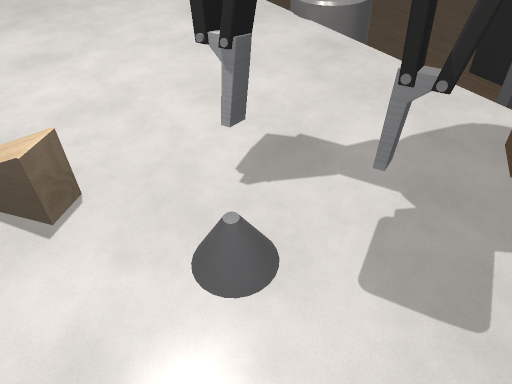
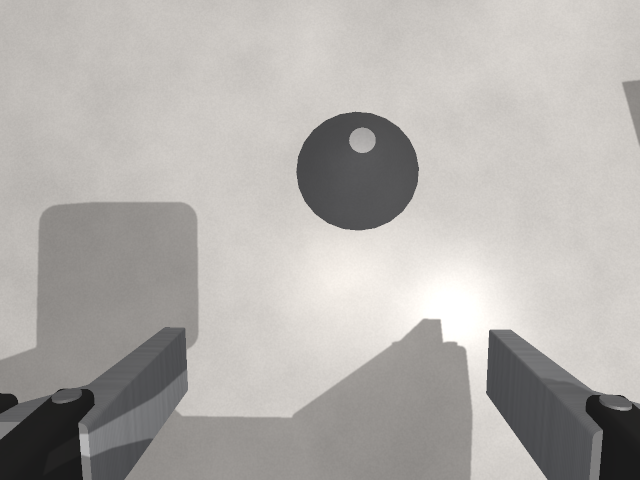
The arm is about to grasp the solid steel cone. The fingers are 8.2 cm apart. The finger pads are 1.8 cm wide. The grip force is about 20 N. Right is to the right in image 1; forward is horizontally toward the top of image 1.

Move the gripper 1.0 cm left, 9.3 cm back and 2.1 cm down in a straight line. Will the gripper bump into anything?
Yes.
